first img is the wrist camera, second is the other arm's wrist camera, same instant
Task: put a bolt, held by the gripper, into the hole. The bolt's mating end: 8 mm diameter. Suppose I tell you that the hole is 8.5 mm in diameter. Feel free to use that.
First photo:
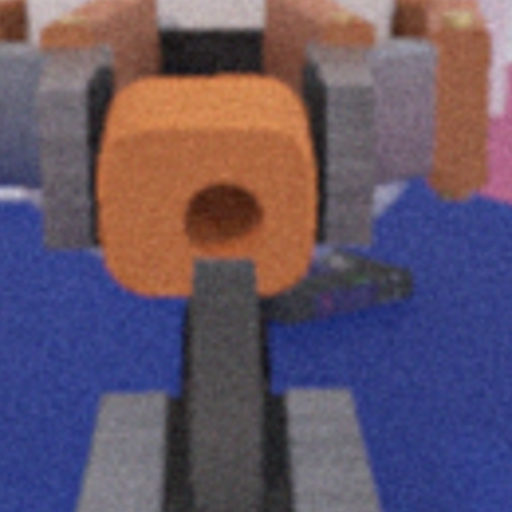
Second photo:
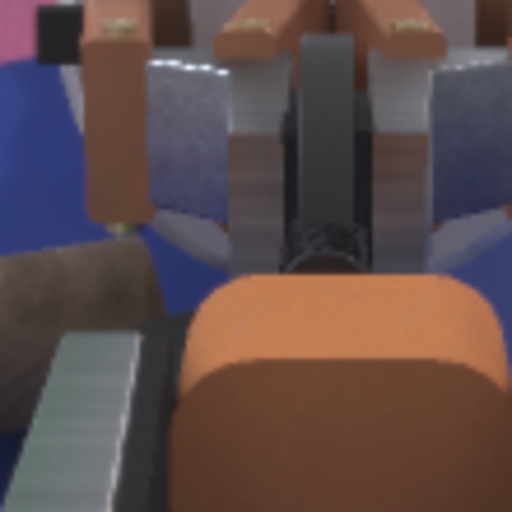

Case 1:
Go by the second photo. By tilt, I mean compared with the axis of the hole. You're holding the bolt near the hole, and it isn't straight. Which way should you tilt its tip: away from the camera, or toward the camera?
away
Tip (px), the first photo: (225, 314)
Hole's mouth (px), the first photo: (223, 220)
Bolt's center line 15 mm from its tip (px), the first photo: (226, 402)
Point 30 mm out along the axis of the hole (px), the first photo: (225, 346)
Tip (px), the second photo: (324, 295)
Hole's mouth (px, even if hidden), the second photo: (321, 410)
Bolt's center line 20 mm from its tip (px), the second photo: (327, 238)
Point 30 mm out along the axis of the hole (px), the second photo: (325, 268)
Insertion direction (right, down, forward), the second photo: [0.00, 0.34, -0.94]
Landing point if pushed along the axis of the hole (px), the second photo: (321, 409)
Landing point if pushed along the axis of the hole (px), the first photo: (223, 220)

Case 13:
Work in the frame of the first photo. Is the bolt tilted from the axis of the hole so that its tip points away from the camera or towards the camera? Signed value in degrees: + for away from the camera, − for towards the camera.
-5

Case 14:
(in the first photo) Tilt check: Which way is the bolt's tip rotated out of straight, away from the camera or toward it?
The tip is rotated 5° toward the camera.
